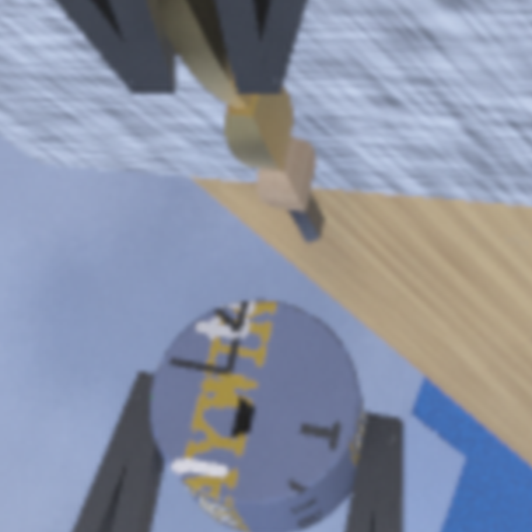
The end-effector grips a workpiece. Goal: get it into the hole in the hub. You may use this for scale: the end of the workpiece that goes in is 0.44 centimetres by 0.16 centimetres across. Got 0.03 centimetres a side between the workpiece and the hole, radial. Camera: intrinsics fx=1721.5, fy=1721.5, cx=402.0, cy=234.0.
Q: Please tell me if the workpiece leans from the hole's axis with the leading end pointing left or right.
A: Right

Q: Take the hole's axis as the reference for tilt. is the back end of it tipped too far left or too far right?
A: left

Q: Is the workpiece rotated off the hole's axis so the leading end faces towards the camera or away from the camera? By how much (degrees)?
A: Towards, 3°

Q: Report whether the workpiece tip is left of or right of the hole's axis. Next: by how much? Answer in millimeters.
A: Right, 15.6 mm

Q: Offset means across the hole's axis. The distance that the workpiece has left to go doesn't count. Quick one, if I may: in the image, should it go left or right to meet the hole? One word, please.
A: left

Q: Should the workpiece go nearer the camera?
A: Yes

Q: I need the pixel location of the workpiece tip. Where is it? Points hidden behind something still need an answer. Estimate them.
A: [316, 228]

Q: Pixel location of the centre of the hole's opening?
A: [243, 418]

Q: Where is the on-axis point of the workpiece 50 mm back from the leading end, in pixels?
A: [213, 37]

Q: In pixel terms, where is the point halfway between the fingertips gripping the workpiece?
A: [207, 58]

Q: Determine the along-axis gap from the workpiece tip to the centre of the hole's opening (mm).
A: 3.0 mm

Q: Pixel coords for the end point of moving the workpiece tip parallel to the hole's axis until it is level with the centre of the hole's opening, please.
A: [318, 237]

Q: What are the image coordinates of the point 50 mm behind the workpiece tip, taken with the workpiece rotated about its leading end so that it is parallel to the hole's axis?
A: [274, 44]
